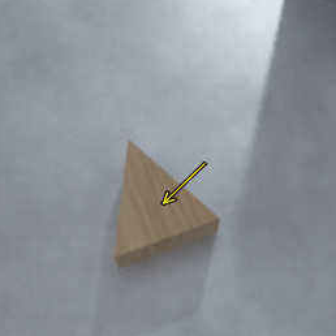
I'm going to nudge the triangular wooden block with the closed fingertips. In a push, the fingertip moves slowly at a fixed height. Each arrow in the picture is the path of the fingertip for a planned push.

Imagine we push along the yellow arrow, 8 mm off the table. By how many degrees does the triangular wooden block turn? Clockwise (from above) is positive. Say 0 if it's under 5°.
0
